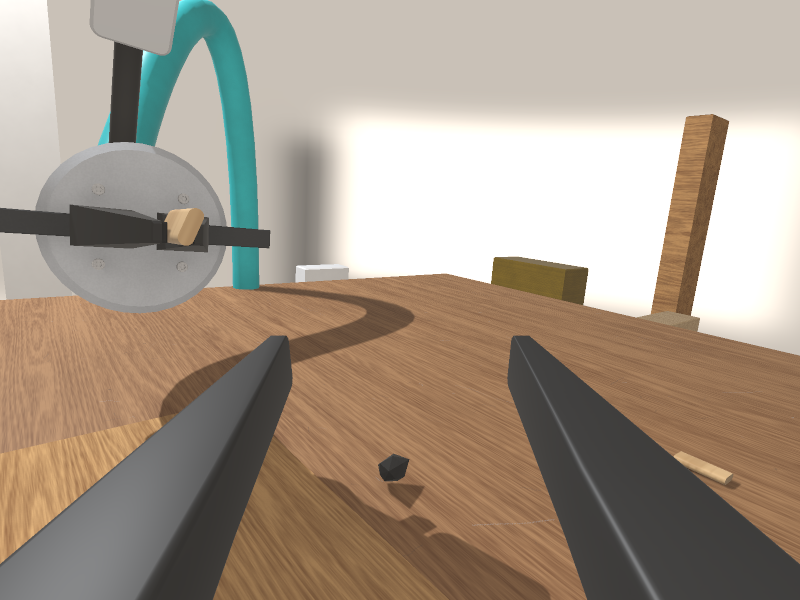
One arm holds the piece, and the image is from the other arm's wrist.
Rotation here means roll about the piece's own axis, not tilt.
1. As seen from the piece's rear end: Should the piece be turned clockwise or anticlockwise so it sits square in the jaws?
Clockwise
